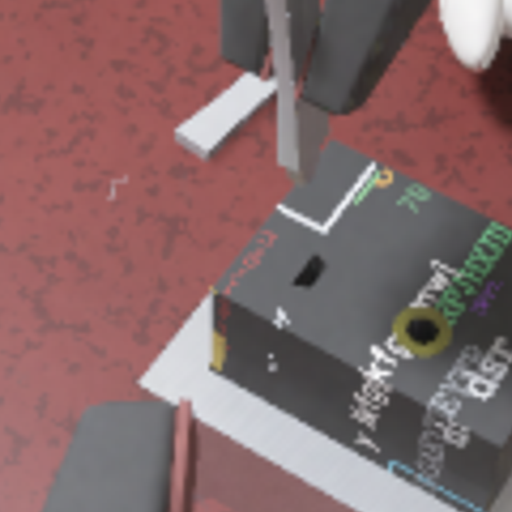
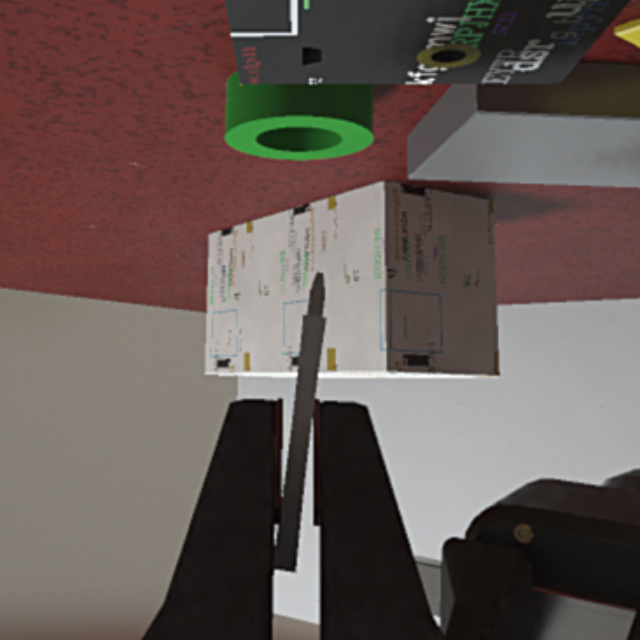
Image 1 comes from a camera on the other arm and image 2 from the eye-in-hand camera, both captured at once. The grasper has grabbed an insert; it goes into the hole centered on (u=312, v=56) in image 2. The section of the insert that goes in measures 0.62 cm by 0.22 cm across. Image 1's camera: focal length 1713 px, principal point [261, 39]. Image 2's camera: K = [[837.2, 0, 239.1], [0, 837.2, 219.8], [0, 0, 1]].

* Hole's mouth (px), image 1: [311, 272]
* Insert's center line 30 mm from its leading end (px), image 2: [292, 496]
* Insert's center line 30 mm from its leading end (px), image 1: [294, 14]
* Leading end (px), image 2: [319, 273]
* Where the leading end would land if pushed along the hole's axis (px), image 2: [320, 73]
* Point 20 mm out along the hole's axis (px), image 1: [319, 187]
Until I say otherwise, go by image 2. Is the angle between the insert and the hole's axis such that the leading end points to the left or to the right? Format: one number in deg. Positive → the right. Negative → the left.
7
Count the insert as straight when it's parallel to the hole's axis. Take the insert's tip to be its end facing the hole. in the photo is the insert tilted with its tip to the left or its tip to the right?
right
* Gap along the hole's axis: 29.4 mm
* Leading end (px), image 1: [307, 180]
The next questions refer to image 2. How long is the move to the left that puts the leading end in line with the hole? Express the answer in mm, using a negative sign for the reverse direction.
1.2
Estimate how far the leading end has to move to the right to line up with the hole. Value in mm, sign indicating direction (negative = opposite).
-1.2
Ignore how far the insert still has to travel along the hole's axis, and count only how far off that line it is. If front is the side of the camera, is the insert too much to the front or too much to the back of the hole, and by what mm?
Too much to the back, 6.5 mm.
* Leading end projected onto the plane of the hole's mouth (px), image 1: [296, 306]
